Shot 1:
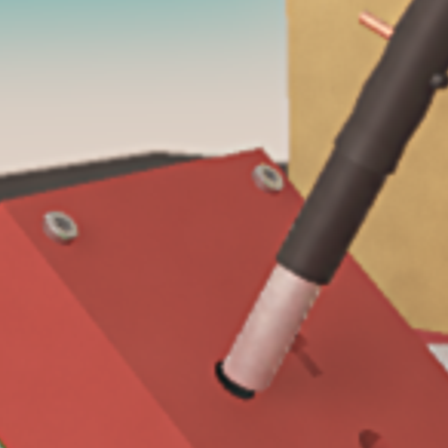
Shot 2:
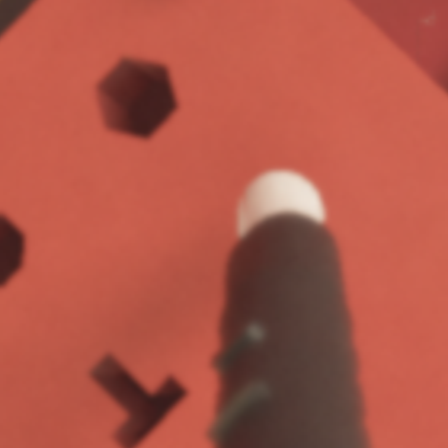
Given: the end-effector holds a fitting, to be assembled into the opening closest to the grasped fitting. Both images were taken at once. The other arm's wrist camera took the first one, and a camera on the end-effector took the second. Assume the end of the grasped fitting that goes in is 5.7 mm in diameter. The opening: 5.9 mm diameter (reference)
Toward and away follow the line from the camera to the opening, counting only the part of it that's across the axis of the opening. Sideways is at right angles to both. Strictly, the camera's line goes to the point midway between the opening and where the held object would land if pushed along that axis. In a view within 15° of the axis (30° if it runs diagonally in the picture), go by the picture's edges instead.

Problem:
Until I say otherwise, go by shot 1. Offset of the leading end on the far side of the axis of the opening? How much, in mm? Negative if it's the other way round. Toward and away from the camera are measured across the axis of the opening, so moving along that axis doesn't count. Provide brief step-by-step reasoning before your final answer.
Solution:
Leading end at (244, 378), opening at (234, 380)
Gap along the axis ≈ 2.0 mm
Pushed straight in, it lands at (233, 389)
Its miss has a component of 7.5 px towards the camera
Scale that way ≈ 4.57 px/mm
Offset = 7.5 / 4.57 = 1.6 mm
So: -1.6
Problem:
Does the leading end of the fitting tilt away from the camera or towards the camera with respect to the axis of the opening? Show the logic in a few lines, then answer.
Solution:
If it were straight, the fitting would be seen about 58° from end-on
It's seen about 71° from end-on
Its rear end leans 71 - 58 = 13° away from the camera, so its leading end points towards the camera
So: Towards
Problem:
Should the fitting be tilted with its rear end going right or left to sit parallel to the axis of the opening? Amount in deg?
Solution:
Right, 14°
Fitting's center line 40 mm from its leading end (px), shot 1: (408, 74)
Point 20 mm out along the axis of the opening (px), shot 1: (339, 268)
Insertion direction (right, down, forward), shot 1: [-0.55, 0.64, 0.54]
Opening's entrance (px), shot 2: (279, 238)
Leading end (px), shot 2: (279, 211)
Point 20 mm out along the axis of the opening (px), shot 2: (246, 219)
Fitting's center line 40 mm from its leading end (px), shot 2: (289, 388)
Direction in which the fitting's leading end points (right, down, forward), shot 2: [0.00, -0.21, 0.98]
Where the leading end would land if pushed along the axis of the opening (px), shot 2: (282, 213)
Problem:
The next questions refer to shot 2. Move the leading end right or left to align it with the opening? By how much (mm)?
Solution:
Left, 0.2 mm
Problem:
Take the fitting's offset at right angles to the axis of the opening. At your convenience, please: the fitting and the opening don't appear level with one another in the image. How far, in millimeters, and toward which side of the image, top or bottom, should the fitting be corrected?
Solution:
Toward the bottom, 1.7 mm
